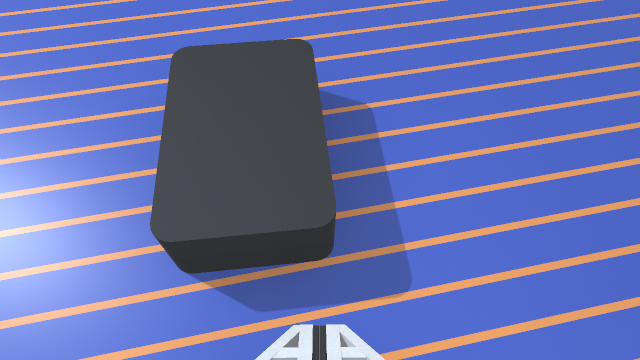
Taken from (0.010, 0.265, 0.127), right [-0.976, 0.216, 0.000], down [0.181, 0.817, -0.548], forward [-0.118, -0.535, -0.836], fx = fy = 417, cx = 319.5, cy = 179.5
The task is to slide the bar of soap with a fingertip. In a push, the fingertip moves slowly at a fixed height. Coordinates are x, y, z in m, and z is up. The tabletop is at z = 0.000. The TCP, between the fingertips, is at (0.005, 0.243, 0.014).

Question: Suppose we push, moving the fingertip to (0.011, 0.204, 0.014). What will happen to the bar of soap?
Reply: It slides along with almost no turn.
